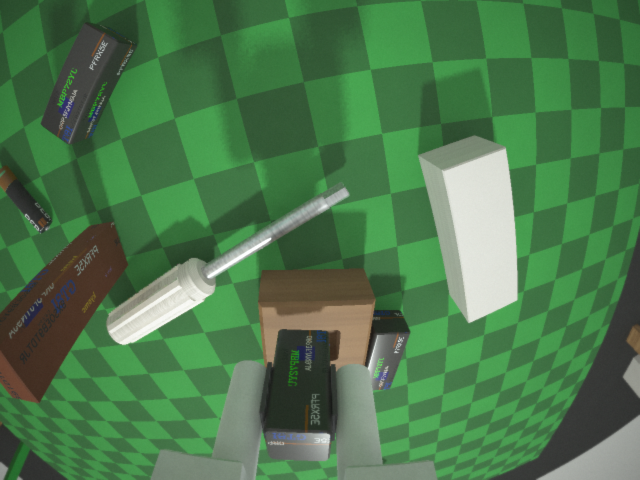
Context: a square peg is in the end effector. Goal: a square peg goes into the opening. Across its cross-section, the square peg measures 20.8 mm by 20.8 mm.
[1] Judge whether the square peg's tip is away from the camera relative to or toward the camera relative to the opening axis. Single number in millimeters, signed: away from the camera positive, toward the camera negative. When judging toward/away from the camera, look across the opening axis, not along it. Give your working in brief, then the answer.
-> Tip at (303, 347), opening at (317, 346)
Gap along the axis ≈ 14.0 mm
Pushed straight in, it lands at (302, 325)
Its miss has a component of 22.5 px toward the camera
Scale that way ≈ 1.55 px/mm
Offset = 22.5 / 1.55 = 14.5 mm
Final answer: -14.5

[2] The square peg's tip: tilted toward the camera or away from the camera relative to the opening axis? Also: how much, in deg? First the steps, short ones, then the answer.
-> Tip at (303, 347)
30 mm back along its center line: (300, 404)
If it were straight, that would be at (308, 404)
The difference has a component of 1.0 px toward the camera
At about 1.58 px/mm, that's 1.0 / 1.58 = 0.6 mm
Its rear end leans asin(0.6 / 30) = 1° that way, so its tip points away from the camera
Final answer: 1° away

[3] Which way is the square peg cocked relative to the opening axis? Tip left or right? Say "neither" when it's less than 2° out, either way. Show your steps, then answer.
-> Tip at (303, 347)
30 mm back along its center line: (300, 404)
If it were straight, that would be at (308, 404)
The difference has a component of 7.5 px left
At about 2.83 px/mm, that's 7.5 / 2.83 = 2.7 mm
Its rear end leans asin(2.7 / 30) = 5° that way, so its tip points right
Final answer: right
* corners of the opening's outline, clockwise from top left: (295, 331), (341, 329), (338, 360), (296, 362)
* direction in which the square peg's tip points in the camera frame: [0.00, -0.43, 0.90]
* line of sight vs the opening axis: 45°
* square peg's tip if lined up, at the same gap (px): (320, 368)
